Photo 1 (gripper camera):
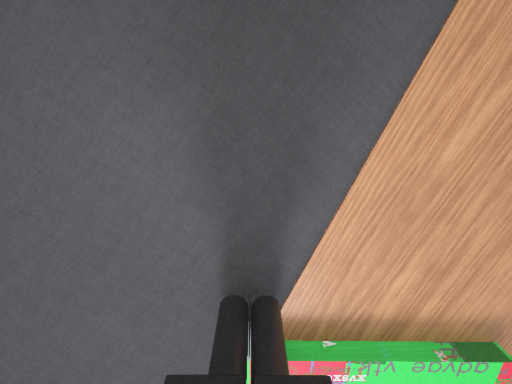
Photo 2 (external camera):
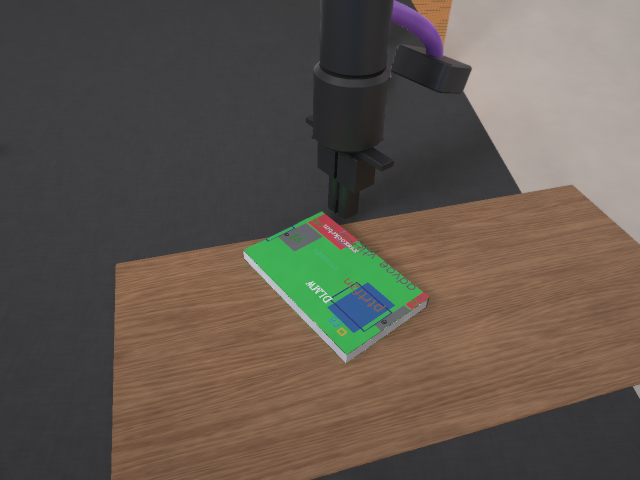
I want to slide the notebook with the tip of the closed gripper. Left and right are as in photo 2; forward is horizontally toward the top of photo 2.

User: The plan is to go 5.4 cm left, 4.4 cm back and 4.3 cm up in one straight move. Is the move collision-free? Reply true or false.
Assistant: true
